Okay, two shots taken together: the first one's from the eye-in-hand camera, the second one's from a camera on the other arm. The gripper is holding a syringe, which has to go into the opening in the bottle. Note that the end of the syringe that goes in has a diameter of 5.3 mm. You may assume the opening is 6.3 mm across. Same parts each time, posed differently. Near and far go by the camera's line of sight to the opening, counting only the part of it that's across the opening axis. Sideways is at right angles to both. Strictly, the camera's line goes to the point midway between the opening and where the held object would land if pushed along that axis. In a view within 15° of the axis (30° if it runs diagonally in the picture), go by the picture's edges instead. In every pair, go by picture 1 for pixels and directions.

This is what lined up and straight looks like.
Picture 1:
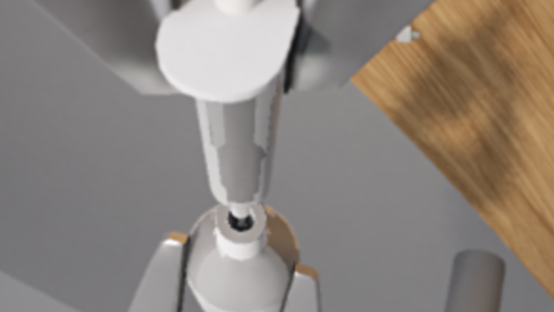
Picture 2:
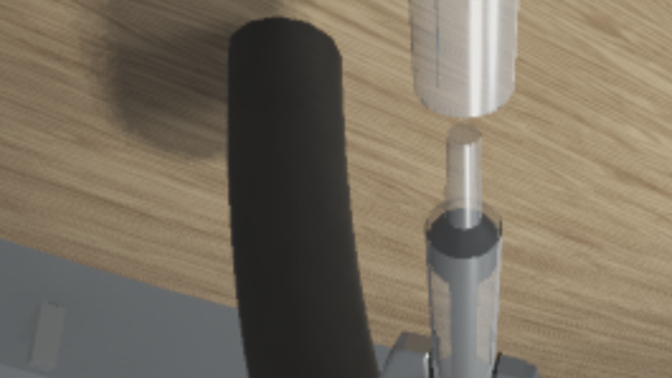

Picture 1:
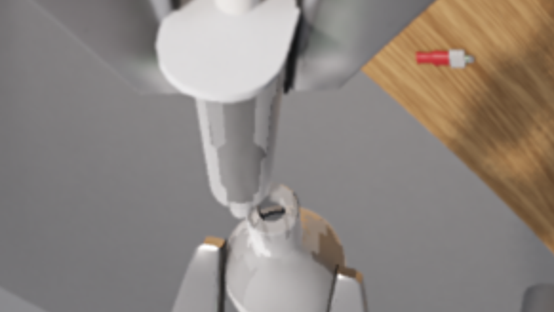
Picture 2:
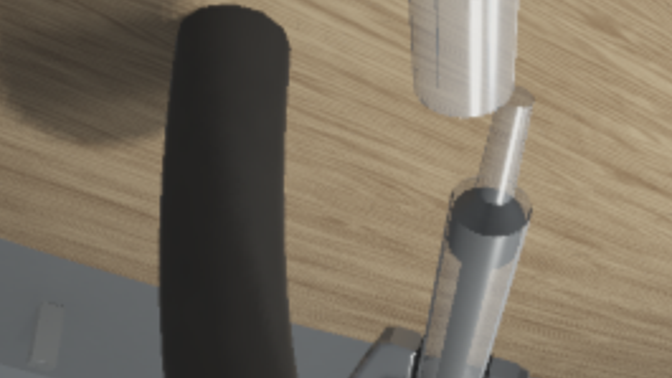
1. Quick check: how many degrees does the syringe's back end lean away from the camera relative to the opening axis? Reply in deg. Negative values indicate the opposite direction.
-6.6
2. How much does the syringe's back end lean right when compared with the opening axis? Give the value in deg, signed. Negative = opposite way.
+5.3
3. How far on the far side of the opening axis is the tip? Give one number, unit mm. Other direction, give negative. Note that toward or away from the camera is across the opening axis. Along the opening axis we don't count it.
+1.8
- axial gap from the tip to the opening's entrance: 0.5 mm

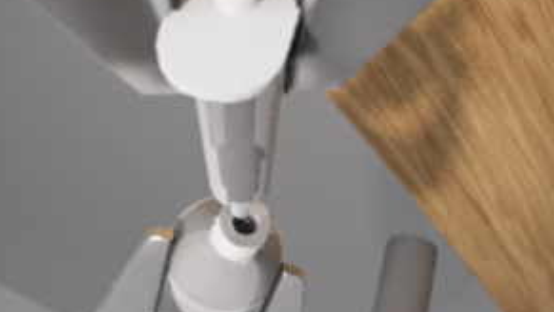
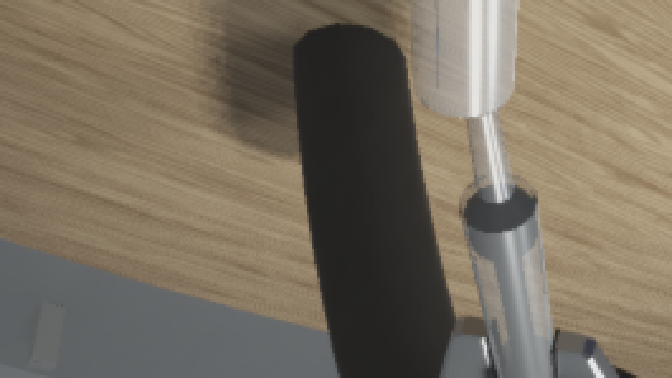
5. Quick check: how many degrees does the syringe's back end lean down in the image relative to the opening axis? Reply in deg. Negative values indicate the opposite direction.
-2.4
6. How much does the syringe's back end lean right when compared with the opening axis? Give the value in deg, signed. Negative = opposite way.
-7.8
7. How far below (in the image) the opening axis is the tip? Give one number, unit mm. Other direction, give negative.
-1.9
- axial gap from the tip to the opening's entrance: 4.7 mm

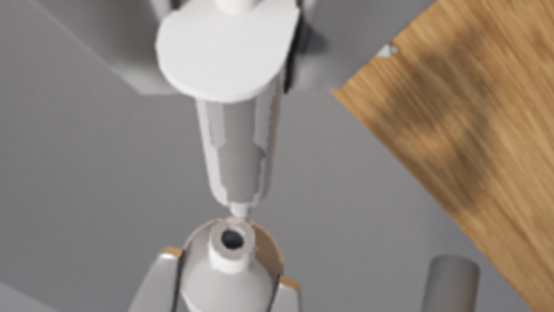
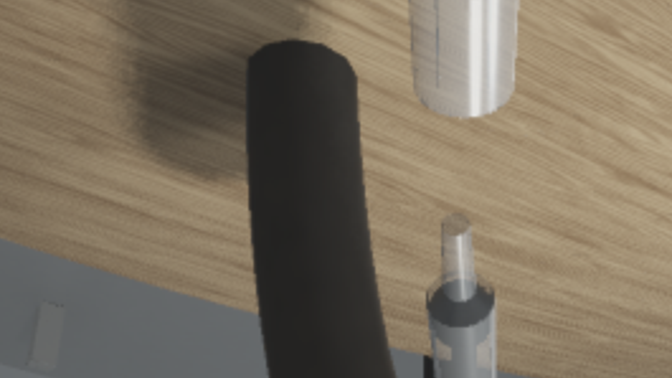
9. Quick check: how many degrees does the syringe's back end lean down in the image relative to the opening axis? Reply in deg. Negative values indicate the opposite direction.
+0.1
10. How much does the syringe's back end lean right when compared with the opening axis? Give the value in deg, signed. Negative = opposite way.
-2.0
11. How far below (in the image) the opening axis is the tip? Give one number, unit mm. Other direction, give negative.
-0.1
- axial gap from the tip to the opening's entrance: 27.6 mm

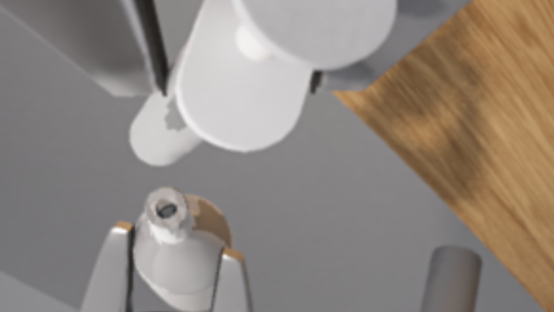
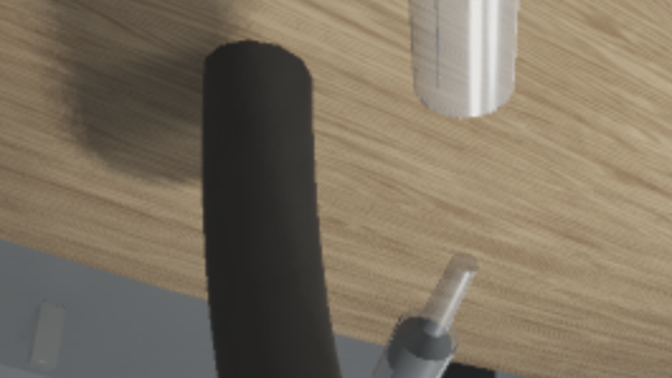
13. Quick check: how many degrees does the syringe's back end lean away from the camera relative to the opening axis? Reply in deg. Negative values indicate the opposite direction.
-18.6
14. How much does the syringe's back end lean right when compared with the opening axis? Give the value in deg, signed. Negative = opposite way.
+10.5
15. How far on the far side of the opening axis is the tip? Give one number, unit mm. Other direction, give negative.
+1.6
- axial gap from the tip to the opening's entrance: 38.9 mm

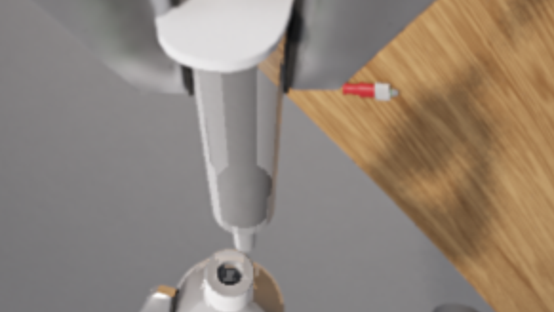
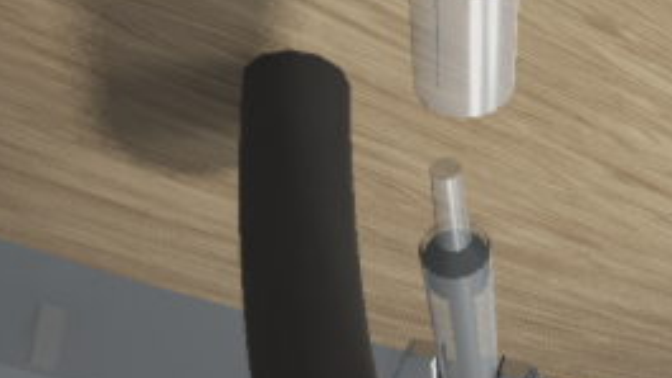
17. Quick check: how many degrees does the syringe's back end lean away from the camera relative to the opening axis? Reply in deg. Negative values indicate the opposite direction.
+2.4
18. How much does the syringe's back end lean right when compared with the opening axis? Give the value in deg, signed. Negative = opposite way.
-3.1
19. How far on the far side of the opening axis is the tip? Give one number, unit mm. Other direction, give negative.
+2.0
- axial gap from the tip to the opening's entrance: 17.8 mm
